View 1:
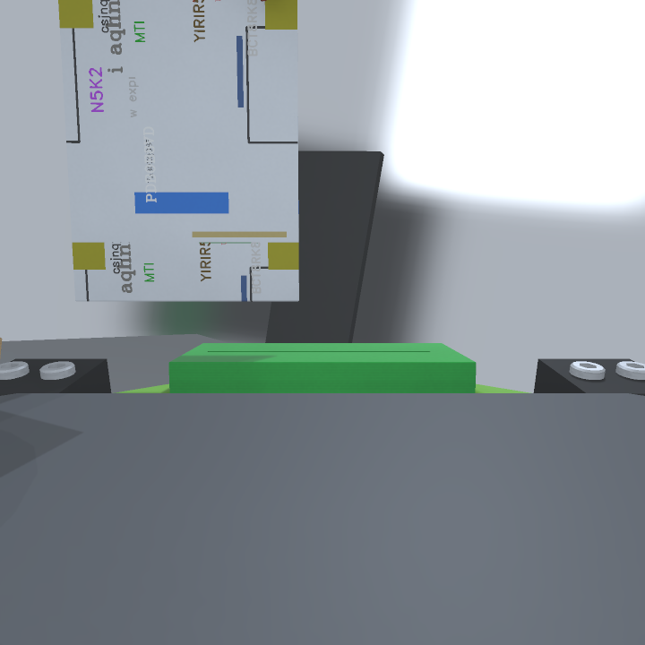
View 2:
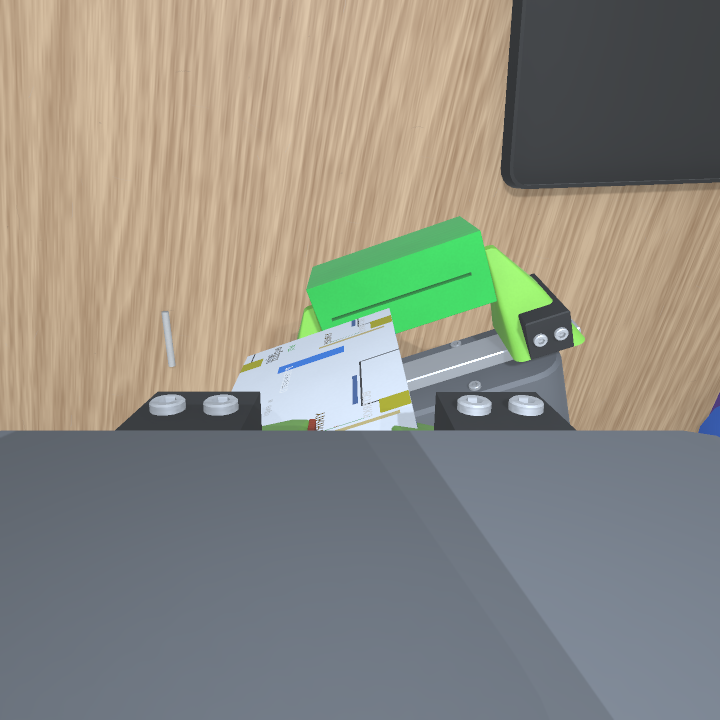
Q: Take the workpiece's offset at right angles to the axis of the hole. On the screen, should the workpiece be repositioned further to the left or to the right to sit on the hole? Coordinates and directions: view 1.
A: It should be repositioned further to the right.
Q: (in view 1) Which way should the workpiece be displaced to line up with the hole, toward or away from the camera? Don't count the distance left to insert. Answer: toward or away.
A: toward
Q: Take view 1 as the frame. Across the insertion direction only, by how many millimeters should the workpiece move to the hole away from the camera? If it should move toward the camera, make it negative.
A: -5.6 mm
